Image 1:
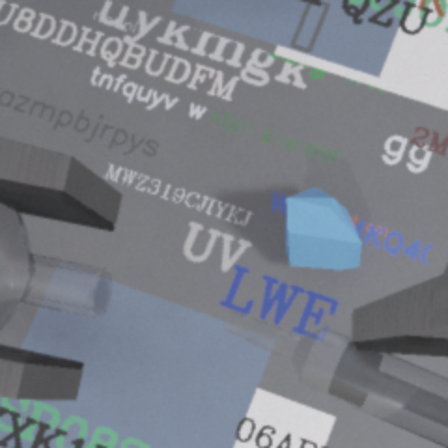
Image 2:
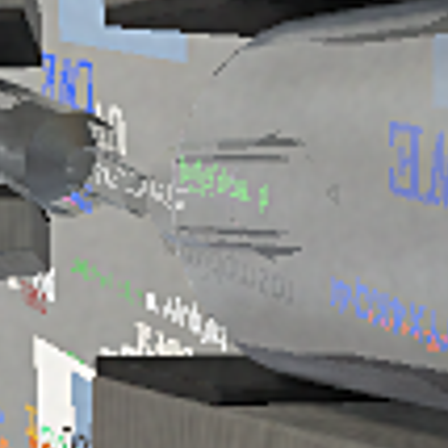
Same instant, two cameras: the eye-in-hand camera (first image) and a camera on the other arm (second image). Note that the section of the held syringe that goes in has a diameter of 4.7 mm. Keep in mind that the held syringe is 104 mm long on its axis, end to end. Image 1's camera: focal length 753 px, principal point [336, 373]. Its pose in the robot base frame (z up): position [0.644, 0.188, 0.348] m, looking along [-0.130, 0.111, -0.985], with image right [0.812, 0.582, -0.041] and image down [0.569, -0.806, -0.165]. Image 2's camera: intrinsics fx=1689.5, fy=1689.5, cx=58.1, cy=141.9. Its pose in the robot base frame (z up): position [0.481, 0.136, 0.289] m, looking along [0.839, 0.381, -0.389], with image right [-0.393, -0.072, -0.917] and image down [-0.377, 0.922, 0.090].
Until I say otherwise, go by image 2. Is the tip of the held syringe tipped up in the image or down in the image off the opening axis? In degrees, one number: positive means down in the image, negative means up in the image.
11
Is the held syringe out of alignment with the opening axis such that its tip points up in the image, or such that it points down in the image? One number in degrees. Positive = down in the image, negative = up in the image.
11
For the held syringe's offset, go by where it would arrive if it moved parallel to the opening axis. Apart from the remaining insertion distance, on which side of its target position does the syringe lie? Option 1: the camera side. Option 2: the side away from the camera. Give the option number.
2
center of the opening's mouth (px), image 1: [102, 293]
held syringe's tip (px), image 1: [231, 321]
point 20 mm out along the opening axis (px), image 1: [217, 317]
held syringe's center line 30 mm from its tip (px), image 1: [391, 389]
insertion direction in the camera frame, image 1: [-0.97, -0.21, 0.09]
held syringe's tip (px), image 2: [142, 195]
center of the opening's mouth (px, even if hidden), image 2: [192, 193]
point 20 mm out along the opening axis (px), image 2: [88, 190]
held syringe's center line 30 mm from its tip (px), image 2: [19, 138]
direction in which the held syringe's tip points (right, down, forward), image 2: [0.40, 0.18, -0.90]
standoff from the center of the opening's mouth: 21.0 mm
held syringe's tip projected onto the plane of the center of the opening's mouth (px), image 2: [257, 199]
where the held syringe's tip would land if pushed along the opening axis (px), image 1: [116, 297]
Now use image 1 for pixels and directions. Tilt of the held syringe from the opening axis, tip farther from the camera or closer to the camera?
farther
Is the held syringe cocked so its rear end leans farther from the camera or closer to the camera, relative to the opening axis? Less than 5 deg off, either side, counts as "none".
none
